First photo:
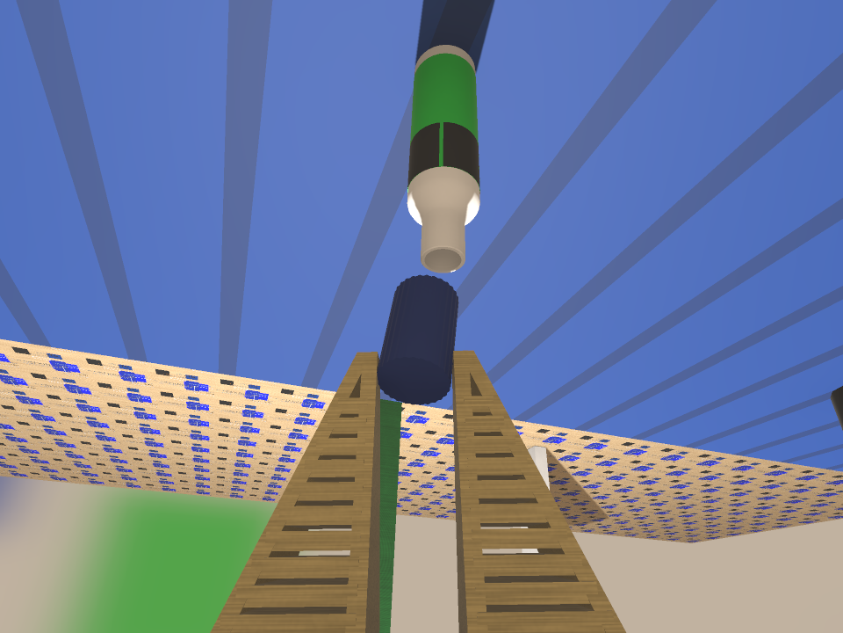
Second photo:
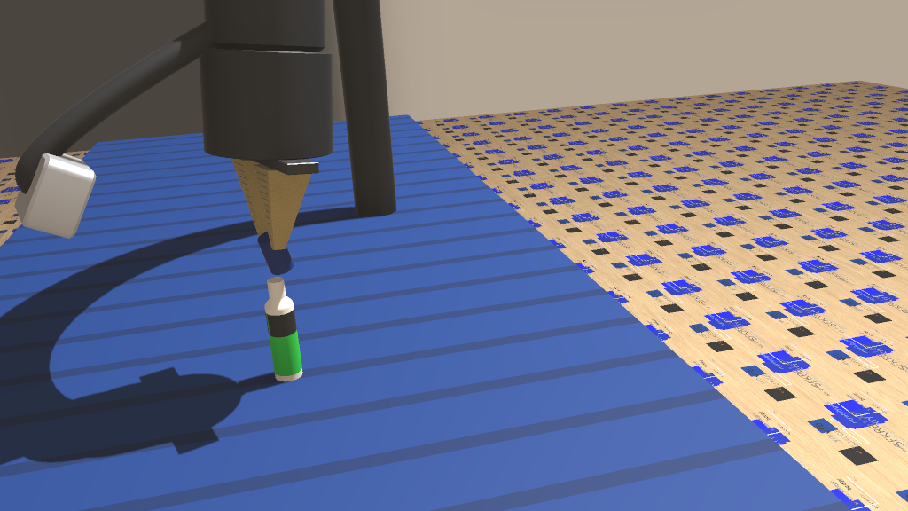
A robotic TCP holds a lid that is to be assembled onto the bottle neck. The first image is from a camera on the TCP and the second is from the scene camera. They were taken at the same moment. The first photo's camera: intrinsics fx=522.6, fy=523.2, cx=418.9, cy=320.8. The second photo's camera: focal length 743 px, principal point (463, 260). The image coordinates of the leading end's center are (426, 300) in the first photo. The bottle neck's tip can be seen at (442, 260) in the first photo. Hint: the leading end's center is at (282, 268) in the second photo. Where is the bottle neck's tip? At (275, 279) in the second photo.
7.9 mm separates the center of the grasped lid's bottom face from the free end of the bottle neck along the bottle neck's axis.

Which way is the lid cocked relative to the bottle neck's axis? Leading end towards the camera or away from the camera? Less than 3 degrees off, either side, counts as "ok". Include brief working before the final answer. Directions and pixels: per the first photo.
If it were straight, the lid would be seen about 57° from end-on
It's seen about 43° from end-on
Its back end leans 57 - 43 = 14° towards the camera, so its leading end points away from the camera
Final answer: away

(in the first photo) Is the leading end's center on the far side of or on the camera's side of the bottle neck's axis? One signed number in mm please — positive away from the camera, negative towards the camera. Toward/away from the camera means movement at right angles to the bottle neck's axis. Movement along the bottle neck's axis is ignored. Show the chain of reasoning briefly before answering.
The first photo: leading end at (426, 300), bottle neck at (442, 260)
The second photo: leading end at (282, 268), bottle neck at (275, 279)
Let g be the gap along the axis, d the offset away from the first photo's camera, and s the offset to the right in the first photo
s ≈ -3.5 mm
In the first photo it looks 8.8 mm out along the axis: 0.8 g + 0.6 d + 0.01 s = 8.8
In the second photo it looks 5.2 mm across the axis (right is positive): 0.95 d - 0.32 s = 5.2
Solving: g = 7.8 mm, d = 4.3 mm
Final answer: 4.3

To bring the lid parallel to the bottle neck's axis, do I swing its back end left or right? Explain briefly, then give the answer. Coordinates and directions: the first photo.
Leading end at (426, 300)
20 mm back along its center line: (415, 368)
If it were straight, that would be at (423, 382)
The difference has a component of 8.2 px left
At about 4.98 px/mm, that's 8.2 / 4.98 = 1.6 mm
Its back end leans asin(1.6 / 20) = 5° that way, so its leading end points right
Final answer: right

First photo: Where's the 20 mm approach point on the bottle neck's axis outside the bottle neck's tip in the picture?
(442, 338)

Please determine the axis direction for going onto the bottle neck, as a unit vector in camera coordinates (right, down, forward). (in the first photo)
[0.03, -0.86, 0.51]

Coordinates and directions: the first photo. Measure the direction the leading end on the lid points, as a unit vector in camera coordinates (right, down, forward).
[0.12, -0.70, 0.71]

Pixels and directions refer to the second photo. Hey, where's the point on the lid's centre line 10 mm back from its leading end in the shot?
(276, 254)

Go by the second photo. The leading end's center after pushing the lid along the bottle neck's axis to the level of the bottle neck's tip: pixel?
(283, 279)

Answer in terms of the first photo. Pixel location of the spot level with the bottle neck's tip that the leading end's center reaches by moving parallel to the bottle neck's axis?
(427, 271)

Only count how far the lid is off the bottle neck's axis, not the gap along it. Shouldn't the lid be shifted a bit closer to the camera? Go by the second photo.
No

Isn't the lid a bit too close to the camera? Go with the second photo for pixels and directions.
Yes
